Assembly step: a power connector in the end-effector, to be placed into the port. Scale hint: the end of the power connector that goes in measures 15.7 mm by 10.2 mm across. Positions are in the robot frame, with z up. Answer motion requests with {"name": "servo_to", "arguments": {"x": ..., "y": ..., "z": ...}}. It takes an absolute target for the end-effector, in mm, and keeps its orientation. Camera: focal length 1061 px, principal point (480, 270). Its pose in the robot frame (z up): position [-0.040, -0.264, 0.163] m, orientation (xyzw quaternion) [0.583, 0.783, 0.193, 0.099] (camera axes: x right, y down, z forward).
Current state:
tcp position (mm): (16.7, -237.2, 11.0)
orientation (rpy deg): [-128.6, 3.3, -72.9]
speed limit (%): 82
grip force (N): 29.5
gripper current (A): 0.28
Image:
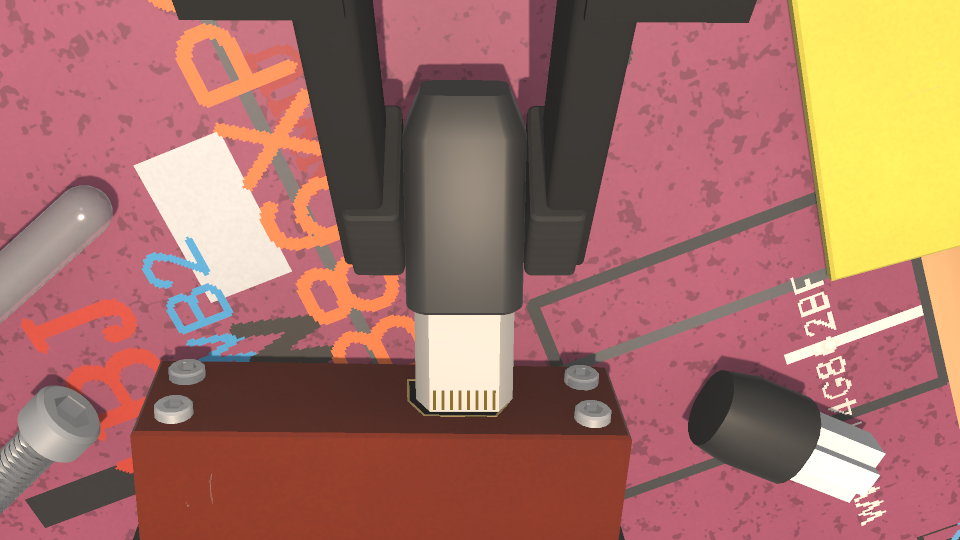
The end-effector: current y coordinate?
-237.2 mm
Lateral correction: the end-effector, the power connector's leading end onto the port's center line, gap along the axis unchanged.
{"name": "servo_to", "arguments": {"x": 16.9, "y": -238.0, "z": 10.0}}
